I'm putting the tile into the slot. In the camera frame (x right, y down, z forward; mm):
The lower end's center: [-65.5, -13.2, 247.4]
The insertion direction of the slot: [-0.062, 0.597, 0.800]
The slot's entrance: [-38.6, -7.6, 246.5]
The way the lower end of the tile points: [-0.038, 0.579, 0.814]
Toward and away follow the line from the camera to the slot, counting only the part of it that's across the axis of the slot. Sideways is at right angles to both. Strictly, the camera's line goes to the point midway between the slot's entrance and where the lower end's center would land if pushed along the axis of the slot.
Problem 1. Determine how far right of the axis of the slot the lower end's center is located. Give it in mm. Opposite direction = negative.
-24.9
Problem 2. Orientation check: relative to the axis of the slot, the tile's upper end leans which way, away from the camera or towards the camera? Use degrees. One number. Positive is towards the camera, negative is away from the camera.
1
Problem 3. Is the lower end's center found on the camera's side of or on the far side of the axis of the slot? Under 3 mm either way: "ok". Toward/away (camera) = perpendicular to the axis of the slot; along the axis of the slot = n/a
far side
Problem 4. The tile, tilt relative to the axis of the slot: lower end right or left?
right
